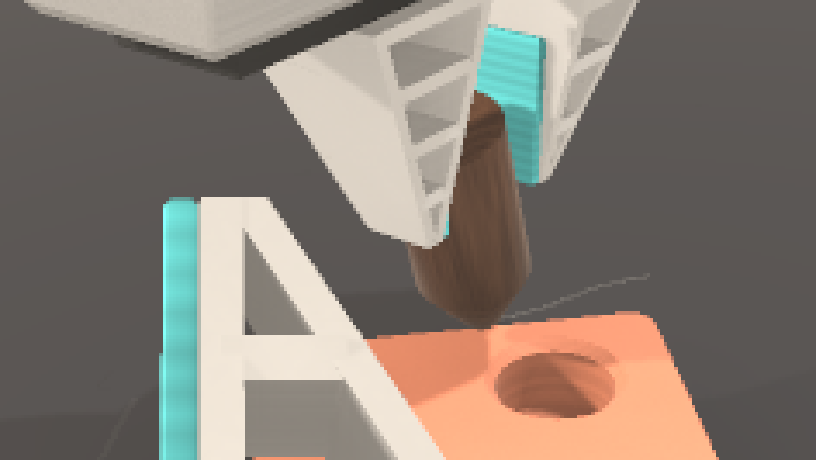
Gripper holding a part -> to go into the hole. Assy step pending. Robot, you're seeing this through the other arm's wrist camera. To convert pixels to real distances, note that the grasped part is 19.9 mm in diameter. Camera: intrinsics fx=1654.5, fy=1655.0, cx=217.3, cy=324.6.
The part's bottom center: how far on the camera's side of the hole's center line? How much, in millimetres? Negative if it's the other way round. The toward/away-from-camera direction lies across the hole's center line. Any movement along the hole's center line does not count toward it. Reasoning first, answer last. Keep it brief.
Bottom at (483, 316), hole at (555, 377)
Gap along the axis ≈ 4.7 mm
Pushed straight in, it lands at (483, 338)
Its miss has a component of 38.9 px away from the camera
Scale that way ≈ 3.27 px/mm
Offset = 38.9 / 3.27 = 11.9 mm
Answer: -11.9
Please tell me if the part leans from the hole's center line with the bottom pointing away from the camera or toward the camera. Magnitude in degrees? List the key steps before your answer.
If it were straight, the part would be seen about 57° from end-on
It's seen about 44° from end-on
Its upper end leans 57 - 44 = 13° toward the camera, so its bottom points away from the camera
Answer: away, 13 deg
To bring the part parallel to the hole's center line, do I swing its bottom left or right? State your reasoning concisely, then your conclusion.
Bottom at (483, 316)
30 mm back along its center line: (456, 192)
If it were straight, that would be at (480, 166)
The difference has a component of 23.8 px left
At about 6.11 px/mm, that's 23.8 / 6.11 = 3.9 mm
Its upper end leans asin(3.9 / 30) = 7° that way, so its bottom points right
Answer: left
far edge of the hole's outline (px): (554, 343)
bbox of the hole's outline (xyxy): [494, 343, 616, 412]
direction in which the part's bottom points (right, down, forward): [0.26, 0.67, 0.69]
